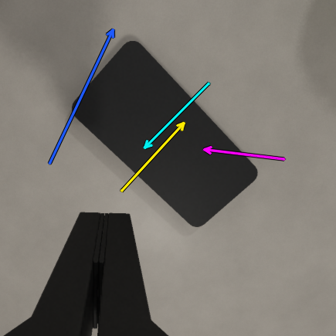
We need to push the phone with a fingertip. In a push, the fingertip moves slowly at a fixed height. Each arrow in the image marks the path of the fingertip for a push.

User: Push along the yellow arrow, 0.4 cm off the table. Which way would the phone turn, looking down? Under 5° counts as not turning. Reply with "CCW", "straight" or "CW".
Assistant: straight
